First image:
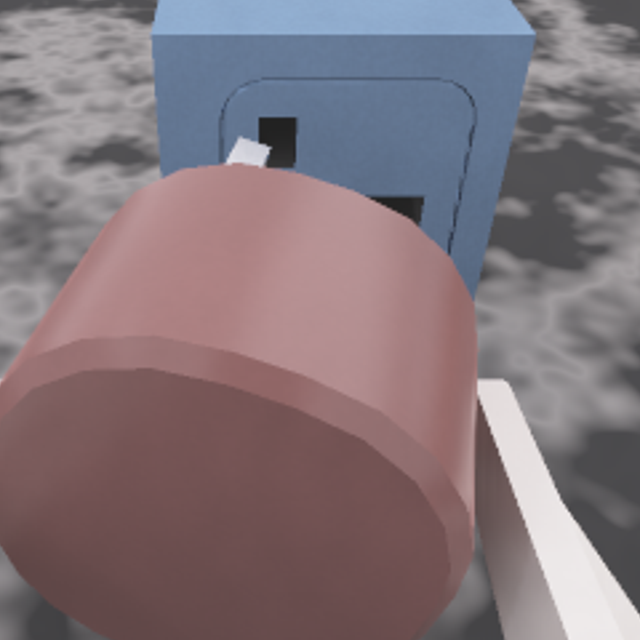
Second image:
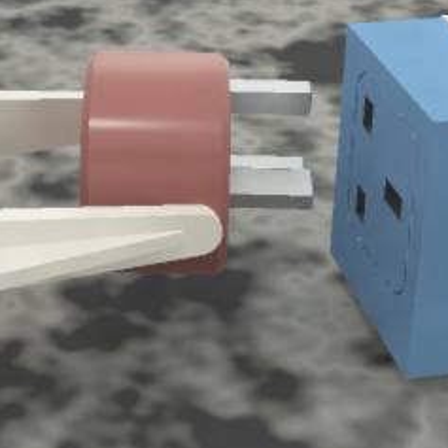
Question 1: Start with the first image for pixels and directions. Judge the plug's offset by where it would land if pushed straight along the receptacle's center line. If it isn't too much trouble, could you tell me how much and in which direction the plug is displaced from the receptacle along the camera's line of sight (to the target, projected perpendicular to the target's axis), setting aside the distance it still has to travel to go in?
2.6 mm toward the camera
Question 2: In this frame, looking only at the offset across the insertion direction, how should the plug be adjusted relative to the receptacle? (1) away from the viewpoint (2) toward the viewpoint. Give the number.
1
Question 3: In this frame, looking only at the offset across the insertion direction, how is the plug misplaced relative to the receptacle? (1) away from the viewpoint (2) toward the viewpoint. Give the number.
2
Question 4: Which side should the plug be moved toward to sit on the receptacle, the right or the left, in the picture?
right
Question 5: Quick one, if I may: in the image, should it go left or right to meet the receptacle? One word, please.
right
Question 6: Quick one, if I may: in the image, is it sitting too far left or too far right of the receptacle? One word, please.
left
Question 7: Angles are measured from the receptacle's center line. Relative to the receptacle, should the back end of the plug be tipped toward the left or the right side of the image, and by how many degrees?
Toward the right side, 13 degrees
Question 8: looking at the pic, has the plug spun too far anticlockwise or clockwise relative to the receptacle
clockwise
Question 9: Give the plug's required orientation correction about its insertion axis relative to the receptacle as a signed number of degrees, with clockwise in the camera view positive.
-13°
